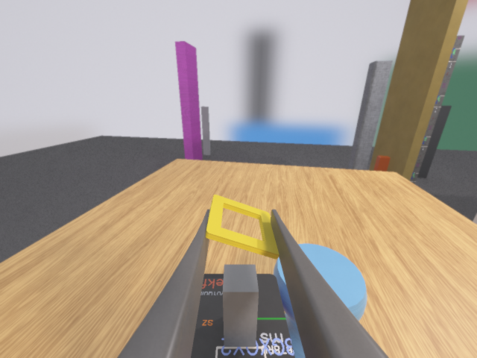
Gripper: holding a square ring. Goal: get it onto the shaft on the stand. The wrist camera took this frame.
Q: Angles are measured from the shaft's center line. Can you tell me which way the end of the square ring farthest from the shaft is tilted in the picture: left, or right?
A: Right
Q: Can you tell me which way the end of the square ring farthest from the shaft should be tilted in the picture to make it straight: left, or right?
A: Left
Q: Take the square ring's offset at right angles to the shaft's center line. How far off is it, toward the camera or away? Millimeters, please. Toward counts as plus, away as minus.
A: -7 mm
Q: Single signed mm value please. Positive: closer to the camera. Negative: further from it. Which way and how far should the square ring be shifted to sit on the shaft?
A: 7
